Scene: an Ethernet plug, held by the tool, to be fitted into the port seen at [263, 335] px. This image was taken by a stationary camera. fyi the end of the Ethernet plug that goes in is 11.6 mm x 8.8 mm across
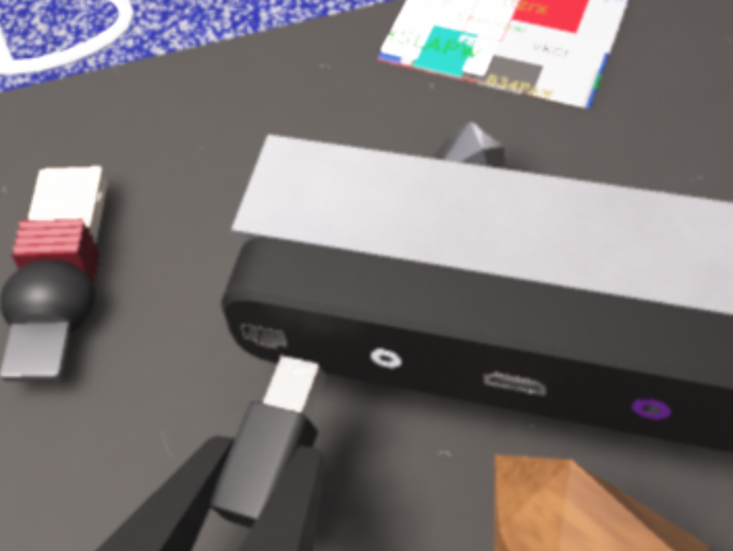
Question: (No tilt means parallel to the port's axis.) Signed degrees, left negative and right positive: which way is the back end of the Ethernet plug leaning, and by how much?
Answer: -4°

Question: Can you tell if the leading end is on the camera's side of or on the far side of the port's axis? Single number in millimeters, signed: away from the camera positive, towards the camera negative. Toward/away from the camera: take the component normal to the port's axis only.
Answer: -5

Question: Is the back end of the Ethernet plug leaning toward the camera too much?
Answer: No

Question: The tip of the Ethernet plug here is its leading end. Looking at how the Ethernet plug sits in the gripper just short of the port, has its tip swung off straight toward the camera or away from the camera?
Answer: Its tip has swung 8° toward the camera.

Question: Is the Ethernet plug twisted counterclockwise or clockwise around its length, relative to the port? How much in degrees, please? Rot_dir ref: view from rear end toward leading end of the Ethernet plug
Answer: 11° counterclockwise
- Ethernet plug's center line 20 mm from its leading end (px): (278, 433)
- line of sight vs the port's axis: 64°
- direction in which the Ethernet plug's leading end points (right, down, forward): [0.34, -0.79, 0.52]
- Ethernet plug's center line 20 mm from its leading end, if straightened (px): (283, 431)
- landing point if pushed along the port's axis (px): (311, 343)
